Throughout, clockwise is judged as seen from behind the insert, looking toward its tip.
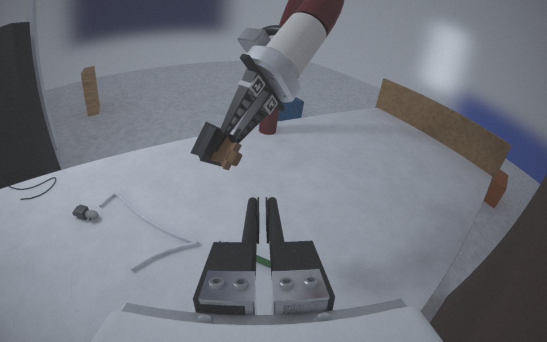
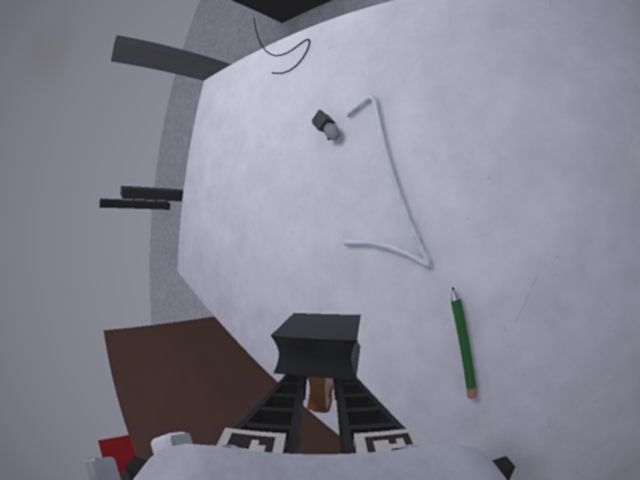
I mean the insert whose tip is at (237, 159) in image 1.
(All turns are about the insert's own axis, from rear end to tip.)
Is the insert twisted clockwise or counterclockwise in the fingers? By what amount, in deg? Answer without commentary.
10° clockwise
